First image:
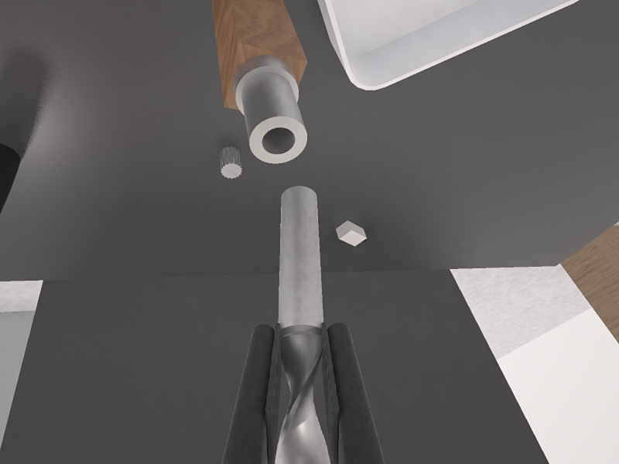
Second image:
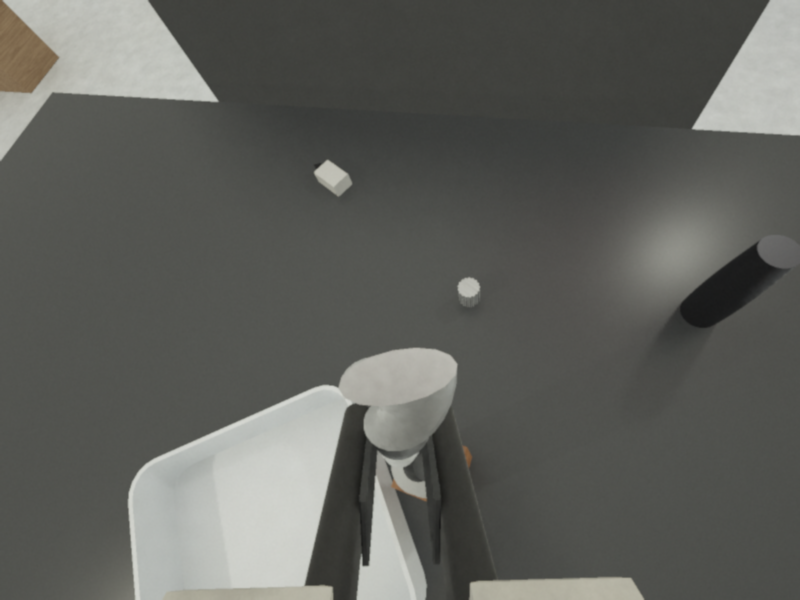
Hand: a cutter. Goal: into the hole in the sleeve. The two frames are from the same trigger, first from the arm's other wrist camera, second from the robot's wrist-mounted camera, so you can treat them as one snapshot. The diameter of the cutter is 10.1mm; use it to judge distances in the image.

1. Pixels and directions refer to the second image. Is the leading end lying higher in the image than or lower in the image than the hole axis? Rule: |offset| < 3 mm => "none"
higher
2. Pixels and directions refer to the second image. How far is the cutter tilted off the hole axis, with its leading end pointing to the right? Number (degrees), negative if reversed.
-10.4
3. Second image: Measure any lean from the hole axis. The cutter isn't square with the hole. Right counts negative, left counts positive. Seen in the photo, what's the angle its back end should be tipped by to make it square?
10.4°
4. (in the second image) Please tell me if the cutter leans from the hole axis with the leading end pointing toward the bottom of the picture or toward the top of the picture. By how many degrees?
down, 0.3°
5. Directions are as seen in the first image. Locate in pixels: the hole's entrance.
(278, 141)
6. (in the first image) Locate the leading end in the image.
(299, 195)
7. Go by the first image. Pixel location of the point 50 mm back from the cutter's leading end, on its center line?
(301, 378)
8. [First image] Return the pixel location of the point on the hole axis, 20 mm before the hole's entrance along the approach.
(290, 187)
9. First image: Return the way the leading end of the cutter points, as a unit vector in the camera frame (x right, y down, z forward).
[-0.02, -0.80, 0.60]
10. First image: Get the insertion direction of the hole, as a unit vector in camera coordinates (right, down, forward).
[-0.20, -0.78, 0.59]
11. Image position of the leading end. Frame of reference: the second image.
(399, 448)
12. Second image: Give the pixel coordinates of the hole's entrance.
(417, 465)
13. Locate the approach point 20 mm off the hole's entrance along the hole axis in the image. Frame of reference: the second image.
(408, 463)
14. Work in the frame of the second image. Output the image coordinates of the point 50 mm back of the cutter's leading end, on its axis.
(399, 430)
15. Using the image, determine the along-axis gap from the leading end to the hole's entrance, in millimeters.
19.7 mm
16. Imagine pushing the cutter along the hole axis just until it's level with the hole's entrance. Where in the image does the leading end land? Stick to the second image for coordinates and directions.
(410, 452)
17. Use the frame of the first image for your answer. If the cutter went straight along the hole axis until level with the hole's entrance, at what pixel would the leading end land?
(287, 150)
